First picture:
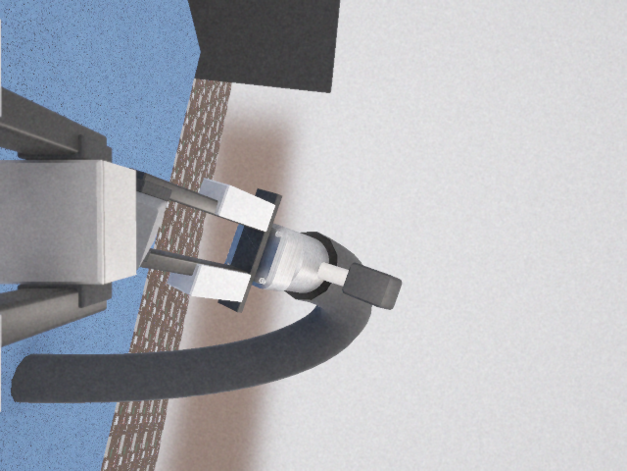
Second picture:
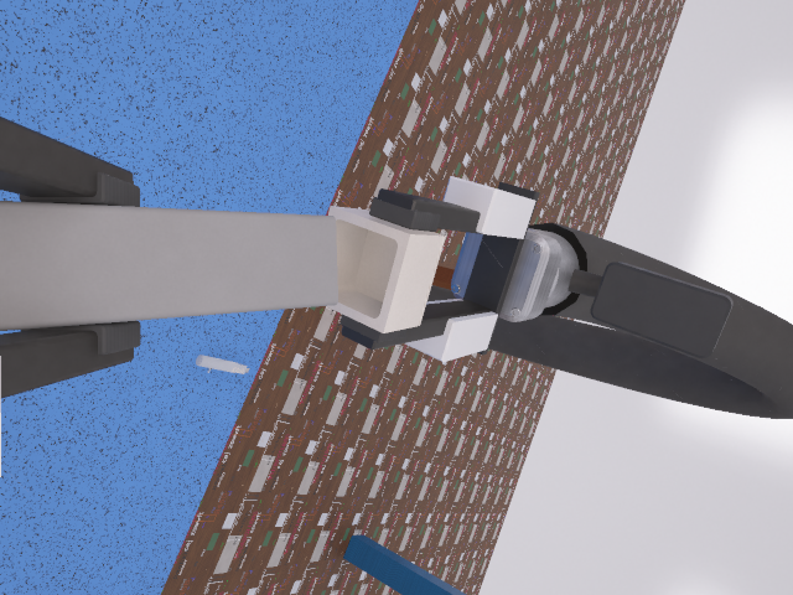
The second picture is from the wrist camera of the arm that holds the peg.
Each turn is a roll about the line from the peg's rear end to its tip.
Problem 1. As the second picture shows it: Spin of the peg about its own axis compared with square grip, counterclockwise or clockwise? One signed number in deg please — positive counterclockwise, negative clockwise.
-0.2

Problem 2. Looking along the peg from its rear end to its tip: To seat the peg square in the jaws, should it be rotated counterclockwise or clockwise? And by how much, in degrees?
counterclockwise, 0.2 degrees
